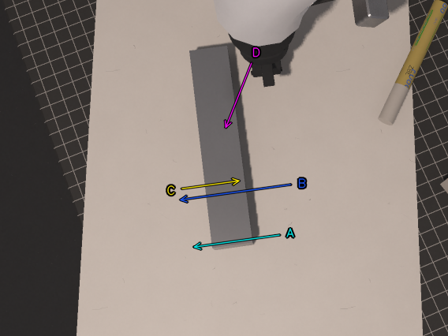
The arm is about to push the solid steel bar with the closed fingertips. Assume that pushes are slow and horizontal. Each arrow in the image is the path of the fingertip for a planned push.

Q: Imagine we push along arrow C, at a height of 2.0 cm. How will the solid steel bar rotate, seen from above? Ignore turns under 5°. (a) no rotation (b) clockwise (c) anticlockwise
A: c
